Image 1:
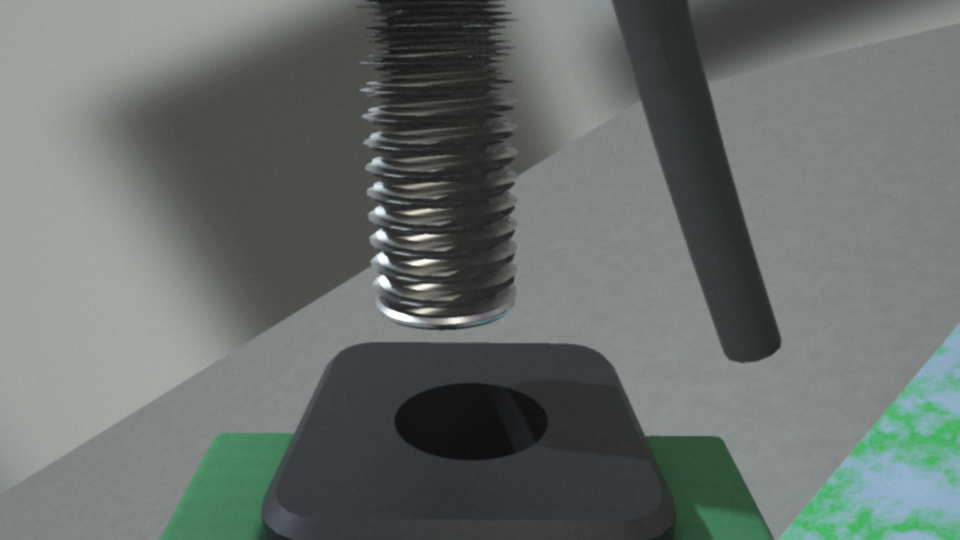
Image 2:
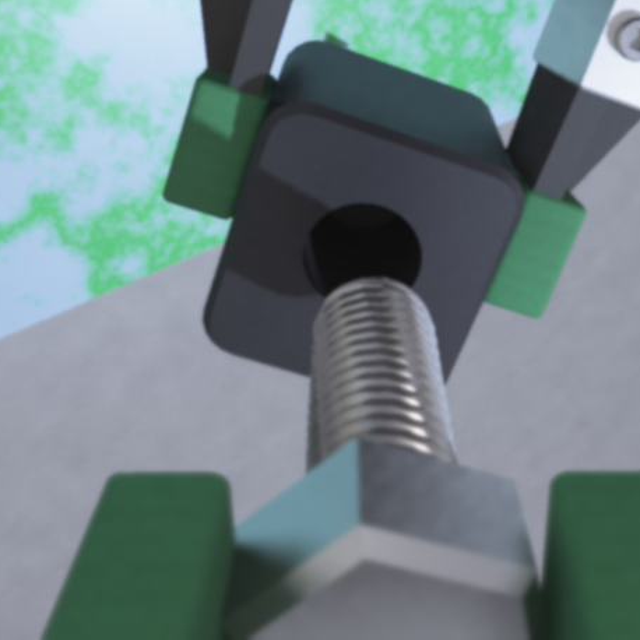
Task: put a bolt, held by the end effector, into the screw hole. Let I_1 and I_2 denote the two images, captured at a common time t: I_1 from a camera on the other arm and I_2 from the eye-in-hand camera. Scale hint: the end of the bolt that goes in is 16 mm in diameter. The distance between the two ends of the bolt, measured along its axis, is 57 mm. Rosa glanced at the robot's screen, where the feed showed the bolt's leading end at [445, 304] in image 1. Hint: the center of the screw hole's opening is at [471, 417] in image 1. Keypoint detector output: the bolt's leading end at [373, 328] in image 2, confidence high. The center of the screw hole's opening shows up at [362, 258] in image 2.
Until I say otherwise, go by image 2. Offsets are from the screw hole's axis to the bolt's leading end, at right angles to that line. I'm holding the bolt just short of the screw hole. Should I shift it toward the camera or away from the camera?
I should shift it toward the camera.
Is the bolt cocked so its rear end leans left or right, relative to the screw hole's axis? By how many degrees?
right, 1°
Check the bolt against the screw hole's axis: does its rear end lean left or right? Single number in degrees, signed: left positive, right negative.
-1
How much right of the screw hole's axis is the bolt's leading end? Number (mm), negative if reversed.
+1.5
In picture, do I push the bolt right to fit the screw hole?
No
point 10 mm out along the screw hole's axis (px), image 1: [472, 333]
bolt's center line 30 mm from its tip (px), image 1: [438, 15]
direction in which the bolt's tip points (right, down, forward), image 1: [0.01, 0.95, 0.31]
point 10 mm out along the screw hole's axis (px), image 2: [362, 290]
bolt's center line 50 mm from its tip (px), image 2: [390, 613]
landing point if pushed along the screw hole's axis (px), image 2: [372, 288]
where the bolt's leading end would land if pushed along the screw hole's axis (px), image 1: [446, 400]
